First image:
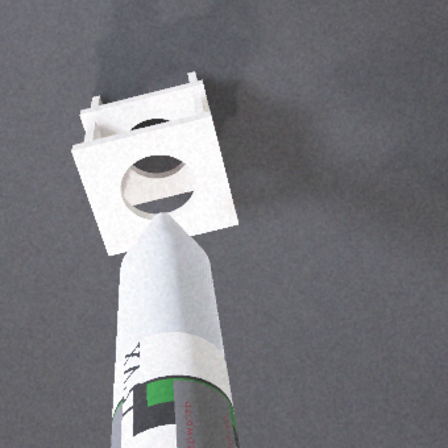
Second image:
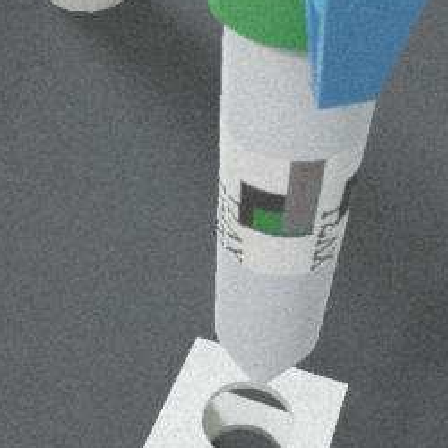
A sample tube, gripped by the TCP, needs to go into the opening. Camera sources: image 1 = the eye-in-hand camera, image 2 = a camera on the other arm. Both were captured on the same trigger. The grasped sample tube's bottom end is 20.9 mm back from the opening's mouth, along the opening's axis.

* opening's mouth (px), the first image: [158, 188]
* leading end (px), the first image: [162, 220]
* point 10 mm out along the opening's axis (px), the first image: [159, 206]
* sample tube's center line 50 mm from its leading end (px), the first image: [170, 362]
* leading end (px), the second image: [260, 375]
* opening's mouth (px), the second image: [247, 420]
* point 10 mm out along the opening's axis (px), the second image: [250, 402]
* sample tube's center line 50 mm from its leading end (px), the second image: [278, 240]
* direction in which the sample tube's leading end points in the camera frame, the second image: [0.02, 0.60, 0.80]
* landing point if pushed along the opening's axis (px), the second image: [254, 415]
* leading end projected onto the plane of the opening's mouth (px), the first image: [160, 182]
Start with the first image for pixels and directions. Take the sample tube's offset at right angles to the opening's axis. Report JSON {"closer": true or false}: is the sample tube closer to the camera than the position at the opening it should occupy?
{"closer": true}
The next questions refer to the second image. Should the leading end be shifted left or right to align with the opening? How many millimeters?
left, 1.7 mm
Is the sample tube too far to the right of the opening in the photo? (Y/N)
Y
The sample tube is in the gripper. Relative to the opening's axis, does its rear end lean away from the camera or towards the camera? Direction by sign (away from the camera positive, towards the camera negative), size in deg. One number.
0.0
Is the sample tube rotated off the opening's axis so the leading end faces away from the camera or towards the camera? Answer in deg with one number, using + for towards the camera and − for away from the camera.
0.0
